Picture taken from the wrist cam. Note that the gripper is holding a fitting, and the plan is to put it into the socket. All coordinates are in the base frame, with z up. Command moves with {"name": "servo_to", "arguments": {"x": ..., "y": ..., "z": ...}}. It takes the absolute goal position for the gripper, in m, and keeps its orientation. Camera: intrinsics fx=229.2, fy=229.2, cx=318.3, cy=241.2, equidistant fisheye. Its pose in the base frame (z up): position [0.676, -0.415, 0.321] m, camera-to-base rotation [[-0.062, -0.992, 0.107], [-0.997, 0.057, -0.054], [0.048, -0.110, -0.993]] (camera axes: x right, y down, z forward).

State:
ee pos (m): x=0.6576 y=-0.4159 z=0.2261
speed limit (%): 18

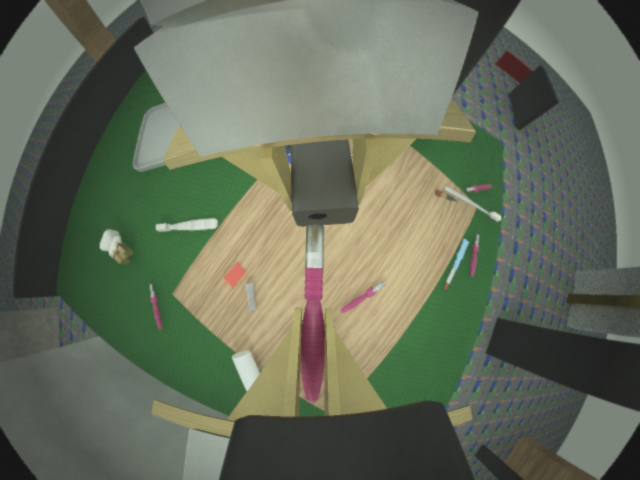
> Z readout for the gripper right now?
0.2261
